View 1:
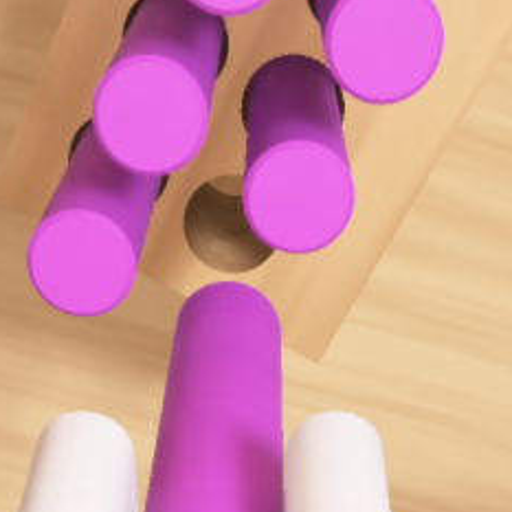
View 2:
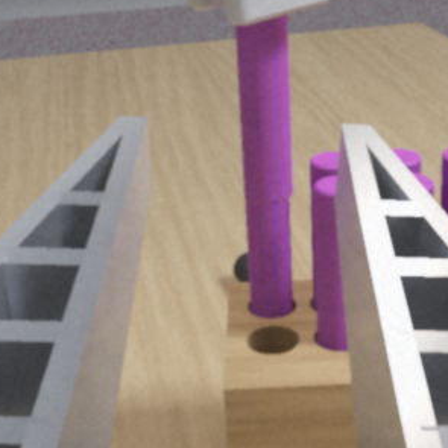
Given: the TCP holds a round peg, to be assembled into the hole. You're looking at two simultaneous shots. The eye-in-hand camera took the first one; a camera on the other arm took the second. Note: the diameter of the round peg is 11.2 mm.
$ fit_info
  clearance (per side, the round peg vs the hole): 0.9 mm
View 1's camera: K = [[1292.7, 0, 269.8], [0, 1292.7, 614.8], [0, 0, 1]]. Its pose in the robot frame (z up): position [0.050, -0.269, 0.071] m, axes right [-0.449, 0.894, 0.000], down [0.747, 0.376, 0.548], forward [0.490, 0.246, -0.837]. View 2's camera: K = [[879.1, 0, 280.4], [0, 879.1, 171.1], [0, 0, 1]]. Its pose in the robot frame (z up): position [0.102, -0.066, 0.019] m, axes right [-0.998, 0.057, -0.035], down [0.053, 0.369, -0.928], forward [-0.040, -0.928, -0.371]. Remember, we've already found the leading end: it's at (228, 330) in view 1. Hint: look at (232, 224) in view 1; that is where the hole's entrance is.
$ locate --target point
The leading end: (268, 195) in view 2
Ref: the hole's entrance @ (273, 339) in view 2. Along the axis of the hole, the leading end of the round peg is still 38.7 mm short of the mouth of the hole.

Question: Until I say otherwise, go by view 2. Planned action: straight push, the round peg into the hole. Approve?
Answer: Yes. It's lined up and straight, so guide it straight in.
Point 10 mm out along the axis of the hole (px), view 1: (230, 248)
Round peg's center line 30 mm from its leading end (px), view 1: (219, 455)
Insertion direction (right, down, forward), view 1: [0.00, -0.55, 0.84]
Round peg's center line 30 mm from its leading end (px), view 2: (263, 67)
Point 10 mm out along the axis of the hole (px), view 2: (271, 304)
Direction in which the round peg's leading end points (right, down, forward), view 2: [0.03, 0.93, 0.37]
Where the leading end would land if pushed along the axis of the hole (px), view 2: (275, 340)
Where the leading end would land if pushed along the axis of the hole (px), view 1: (236, 223)
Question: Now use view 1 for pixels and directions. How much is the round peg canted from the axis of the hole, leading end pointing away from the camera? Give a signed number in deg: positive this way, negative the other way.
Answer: 0
